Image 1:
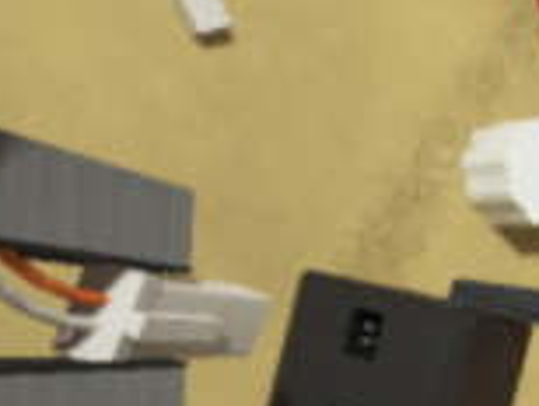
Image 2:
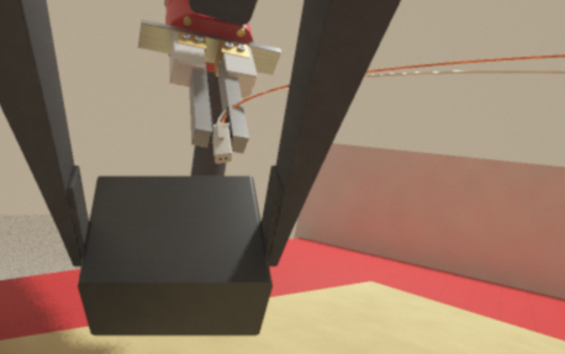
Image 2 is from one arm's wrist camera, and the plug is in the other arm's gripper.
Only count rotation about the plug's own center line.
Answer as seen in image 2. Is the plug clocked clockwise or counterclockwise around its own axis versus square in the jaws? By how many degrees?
Counterclockwise, 19 degrees
